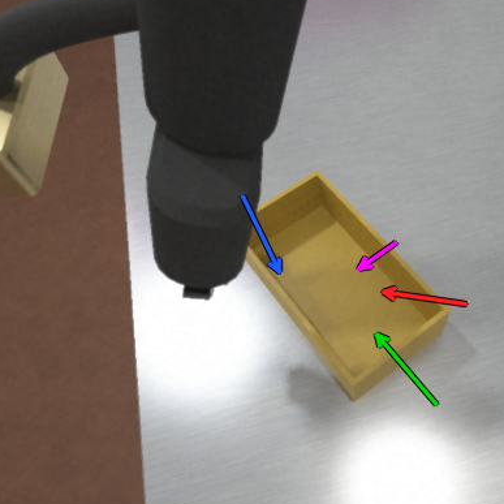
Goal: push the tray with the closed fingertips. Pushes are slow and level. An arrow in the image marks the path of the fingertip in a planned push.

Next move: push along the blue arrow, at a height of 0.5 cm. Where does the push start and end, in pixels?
From (242, 196) to (279, 271)

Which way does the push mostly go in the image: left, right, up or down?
down

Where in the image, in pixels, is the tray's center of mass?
(336, 283)

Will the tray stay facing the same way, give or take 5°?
No
